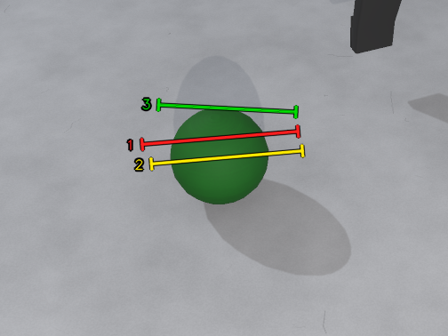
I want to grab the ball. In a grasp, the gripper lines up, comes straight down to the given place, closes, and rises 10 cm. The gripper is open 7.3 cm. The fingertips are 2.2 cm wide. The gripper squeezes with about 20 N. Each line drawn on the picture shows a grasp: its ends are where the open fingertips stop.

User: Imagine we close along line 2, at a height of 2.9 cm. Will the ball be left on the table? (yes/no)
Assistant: no
